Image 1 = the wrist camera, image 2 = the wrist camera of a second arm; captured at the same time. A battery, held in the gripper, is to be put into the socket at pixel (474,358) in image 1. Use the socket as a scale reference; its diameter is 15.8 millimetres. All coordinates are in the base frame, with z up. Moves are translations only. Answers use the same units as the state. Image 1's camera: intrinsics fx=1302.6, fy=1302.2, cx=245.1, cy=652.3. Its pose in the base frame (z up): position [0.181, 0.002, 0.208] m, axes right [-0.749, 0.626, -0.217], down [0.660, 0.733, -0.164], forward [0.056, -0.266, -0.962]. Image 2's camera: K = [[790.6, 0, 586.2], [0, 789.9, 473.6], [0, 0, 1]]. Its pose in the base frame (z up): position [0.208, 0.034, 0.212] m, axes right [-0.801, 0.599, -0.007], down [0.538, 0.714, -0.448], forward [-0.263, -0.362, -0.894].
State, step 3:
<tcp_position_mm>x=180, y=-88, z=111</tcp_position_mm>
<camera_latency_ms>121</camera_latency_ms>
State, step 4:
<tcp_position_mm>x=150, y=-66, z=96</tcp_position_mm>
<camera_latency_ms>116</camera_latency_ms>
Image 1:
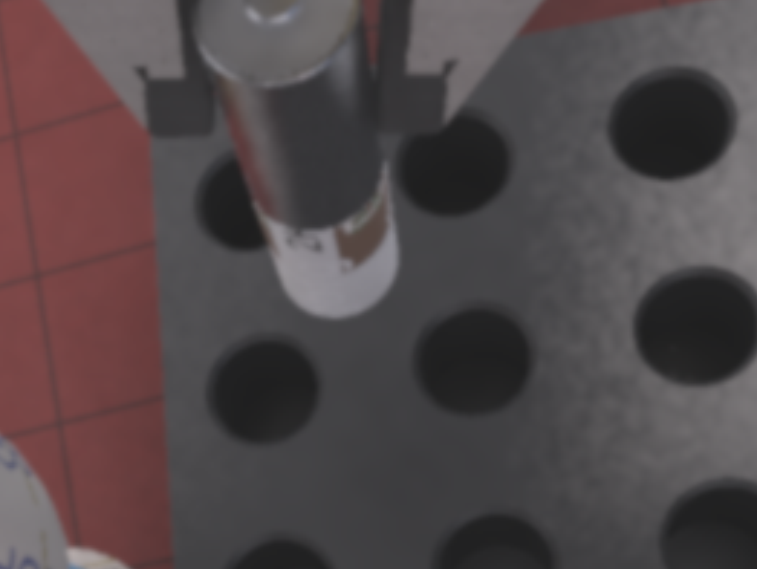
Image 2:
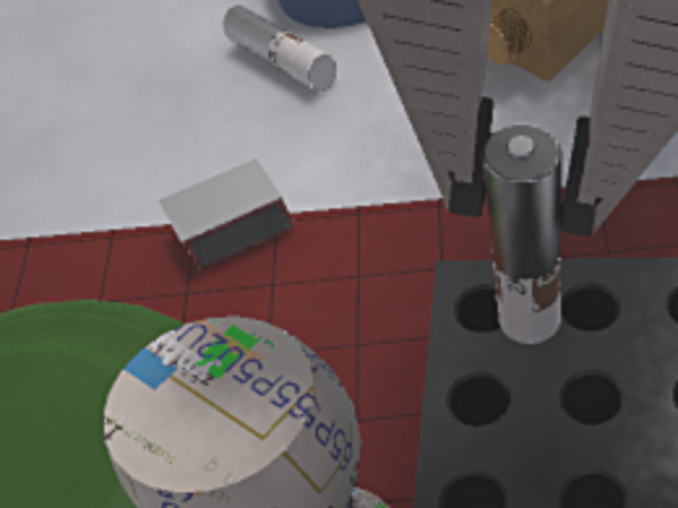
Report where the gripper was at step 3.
x=180, y=-88, z=111
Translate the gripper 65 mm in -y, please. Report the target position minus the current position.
x=0, y=-65, z=0
